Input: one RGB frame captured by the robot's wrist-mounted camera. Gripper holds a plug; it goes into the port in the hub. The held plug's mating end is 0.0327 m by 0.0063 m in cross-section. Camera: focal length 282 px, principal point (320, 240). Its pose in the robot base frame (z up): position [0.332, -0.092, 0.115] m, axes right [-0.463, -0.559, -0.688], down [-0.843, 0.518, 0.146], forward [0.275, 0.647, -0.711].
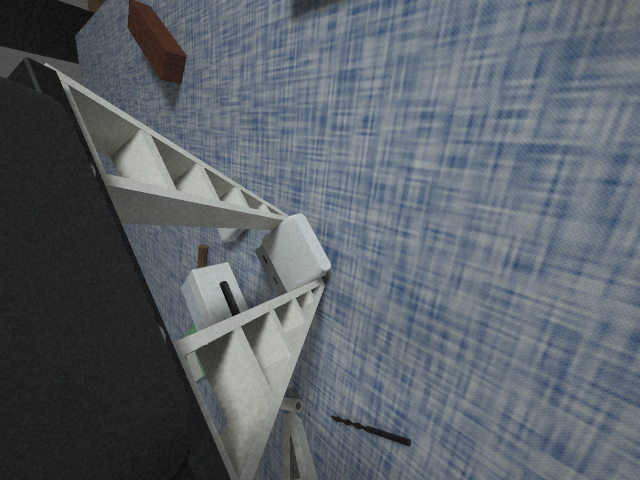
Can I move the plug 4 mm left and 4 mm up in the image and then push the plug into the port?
Not yet. Tilt the plug's rear end 7° left, pivoting on its leading end. Roll it 6° clockwise, as seen from its rear end. Then make that move, and guide it straight in.
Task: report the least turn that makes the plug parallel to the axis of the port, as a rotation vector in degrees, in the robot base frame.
[-5, 0, 5]
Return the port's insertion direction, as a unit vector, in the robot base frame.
[0.00, 1.00, 0.00]
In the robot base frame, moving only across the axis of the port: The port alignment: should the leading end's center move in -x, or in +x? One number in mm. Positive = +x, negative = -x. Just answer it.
6
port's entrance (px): (230, 300)
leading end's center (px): (269, 271)
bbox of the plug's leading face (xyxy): [255, 248, 283, 295]
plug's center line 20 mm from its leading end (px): (288, 258)
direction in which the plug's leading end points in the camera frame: [-0.66, 0.46, 0.60]
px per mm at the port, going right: 1.3
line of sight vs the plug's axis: 41°
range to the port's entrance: 22.9 cm
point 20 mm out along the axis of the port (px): (240, 289)
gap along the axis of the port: 60 mm
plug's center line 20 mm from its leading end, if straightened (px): (284, 256)
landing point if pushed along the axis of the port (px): (234, 307)
